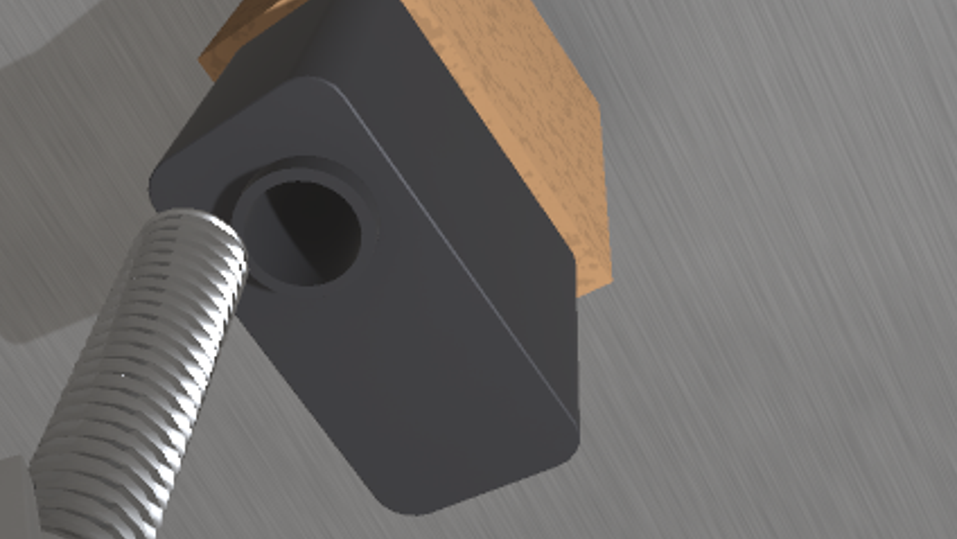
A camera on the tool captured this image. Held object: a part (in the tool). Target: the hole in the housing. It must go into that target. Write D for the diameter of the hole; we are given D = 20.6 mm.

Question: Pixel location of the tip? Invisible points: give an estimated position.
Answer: (192,254)

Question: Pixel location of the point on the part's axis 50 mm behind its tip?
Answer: (105,466)

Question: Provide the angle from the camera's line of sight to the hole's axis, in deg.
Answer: 27.5 degrees

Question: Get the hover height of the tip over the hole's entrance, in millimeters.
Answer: 18 mm

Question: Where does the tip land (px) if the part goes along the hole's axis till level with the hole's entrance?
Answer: (216,210)

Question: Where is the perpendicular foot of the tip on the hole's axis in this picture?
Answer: (283,281)

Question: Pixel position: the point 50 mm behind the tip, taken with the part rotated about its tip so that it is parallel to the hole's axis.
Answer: (100,420)

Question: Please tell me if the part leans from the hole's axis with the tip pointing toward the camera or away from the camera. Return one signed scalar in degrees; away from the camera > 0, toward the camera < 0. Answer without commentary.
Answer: -8.7

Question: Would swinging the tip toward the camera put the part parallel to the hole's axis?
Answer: no
